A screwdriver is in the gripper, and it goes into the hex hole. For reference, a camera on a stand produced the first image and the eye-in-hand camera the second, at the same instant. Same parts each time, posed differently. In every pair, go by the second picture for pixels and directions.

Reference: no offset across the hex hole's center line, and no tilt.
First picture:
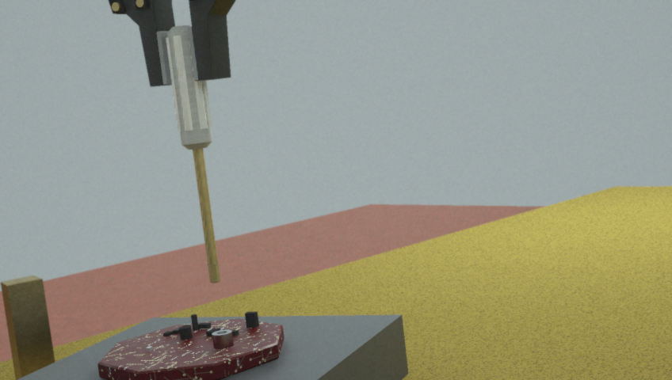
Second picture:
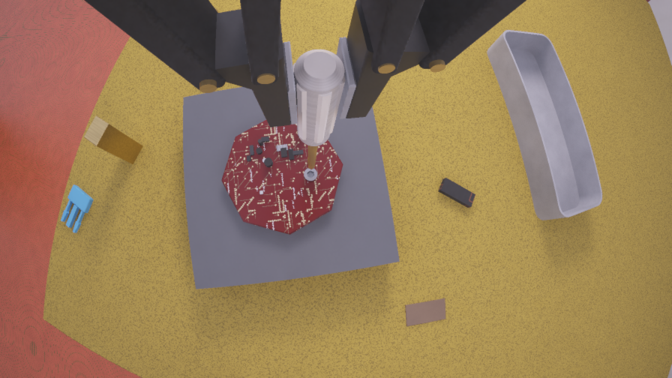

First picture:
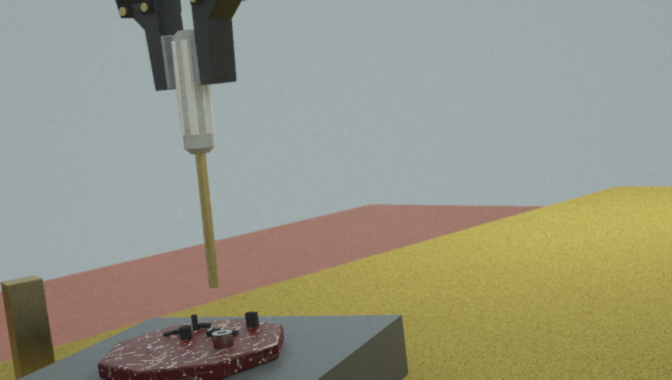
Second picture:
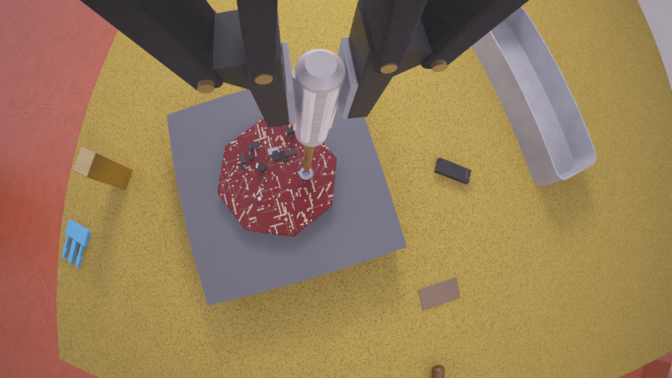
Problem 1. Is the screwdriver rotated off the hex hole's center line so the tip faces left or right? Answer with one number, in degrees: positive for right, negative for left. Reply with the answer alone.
-2
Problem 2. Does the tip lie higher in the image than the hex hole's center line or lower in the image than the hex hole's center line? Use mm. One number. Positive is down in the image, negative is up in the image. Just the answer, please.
+1.4
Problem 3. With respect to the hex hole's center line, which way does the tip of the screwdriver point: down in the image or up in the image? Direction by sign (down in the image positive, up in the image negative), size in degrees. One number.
+1
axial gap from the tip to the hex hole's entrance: 24.8 mm
